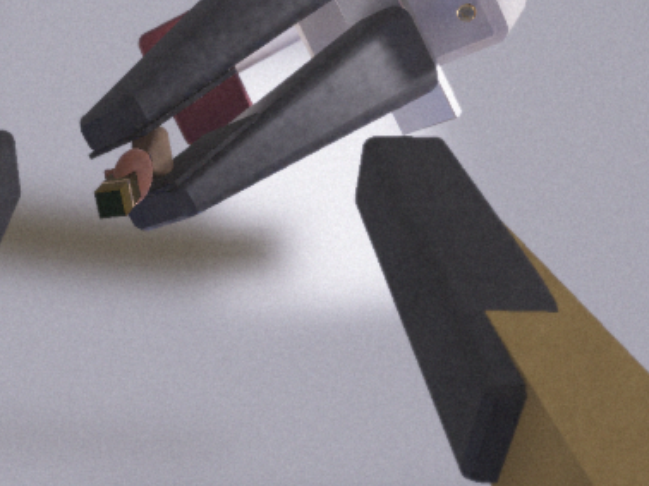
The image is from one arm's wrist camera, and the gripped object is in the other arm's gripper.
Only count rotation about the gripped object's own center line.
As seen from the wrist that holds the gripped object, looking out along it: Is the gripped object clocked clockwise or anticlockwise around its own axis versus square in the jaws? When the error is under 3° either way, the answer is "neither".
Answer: Anticlockwise
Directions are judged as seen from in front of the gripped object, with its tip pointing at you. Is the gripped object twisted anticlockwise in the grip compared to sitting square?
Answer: No
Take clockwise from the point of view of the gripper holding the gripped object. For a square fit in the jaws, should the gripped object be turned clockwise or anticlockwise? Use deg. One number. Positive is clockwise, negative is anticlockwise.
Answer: 19
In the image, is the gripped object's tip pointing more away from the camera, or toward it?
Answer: Toward
